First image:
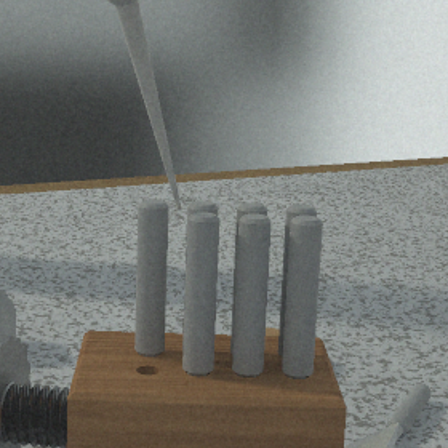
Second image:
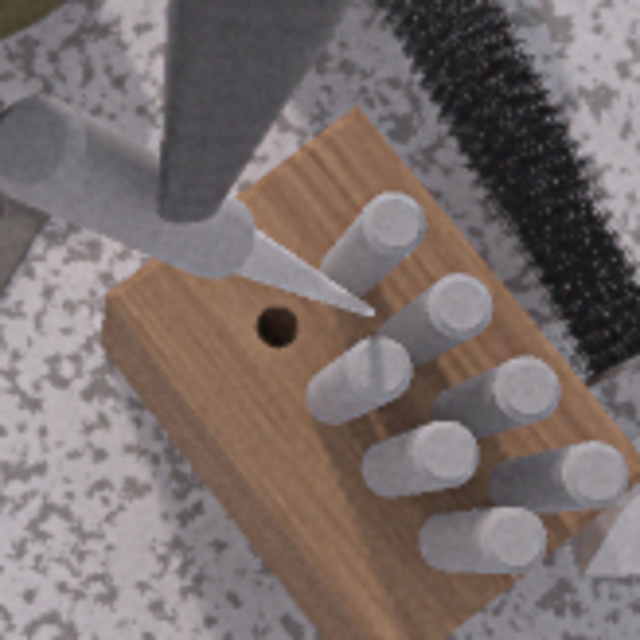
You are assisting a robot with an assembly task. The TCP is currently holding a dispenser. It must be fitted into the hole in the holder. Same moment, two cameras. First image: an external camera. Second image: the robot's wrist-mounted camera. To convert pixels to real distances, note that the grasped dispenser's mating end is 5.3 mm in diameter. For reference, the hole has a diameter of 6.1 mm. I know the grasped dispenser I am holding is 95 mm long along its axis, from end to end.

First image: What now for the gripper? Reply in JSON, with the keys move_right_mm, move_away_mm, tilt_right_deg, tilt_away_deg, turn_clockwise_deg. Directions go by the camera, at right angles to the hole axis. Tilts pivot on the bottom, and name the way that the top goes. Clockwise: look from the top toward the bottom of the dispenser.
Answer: {"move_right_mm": -6.6, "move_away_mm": -3.1, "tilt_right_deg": 14, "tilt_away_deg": 19, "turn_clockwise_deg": 0}
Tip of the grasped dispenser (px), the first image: (179, 209)
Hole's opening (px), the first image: (148, 370)
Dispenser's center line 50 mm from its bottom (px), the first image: (130, 19)
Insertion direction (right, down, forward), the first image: [-0.03, 0.97, 0.26]
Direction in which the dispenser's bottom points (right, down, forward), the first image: [0.21, 0.81, 0.54]
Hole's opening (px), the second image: (277, 326)
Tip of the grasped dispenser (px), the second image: (370, 312)
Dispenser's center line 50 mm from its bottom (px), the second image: (234, 245)
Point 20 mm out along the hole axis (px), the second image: (294, 307)
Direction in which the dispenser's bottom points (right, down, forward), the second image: [0.40, 0.18, 0.90]
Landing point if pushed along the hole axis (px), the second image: (324, 350)
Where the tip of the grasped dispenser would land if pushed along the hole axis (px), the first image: (174, 366)
